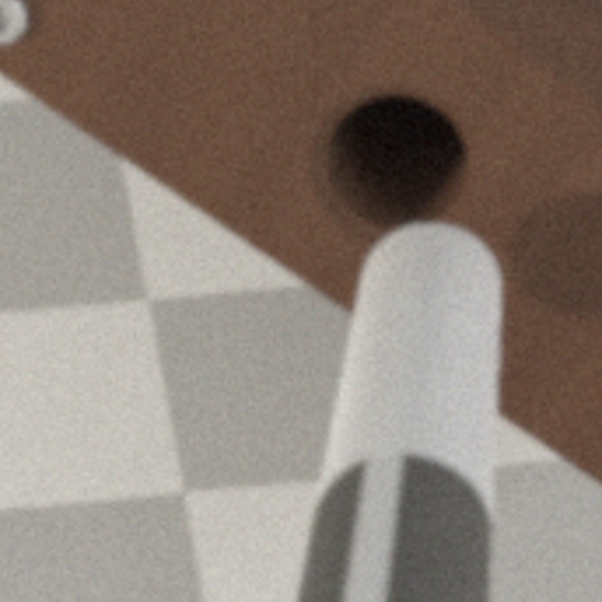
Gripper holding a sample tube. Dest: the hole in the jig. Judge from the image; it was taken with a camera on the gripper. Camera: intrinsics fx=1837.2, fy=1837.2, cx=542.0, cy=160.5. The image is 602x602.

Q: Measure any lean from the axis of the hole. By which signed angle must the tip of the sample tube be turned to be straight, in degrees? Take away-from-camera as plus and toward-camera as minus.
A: +2°

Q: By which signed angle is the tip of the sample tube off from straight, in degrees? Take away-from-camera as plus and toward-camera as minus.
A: -2°

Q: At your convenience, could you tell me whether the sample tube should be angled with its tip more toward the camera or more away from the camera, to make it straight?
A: Away

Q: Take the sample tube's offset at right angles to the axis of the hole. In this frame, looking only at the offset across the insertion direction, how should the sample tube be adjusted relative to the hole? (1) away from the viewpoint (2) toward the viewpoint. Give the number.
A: 2

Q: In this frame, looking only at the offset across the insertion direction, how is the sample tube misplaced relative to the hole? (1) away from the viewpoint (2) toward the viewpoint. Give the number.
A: 1

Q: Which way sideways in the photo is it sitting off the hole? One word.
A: right

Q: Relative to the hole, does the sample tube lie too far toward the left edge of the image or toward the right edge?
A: It lies too far toward the right edge.
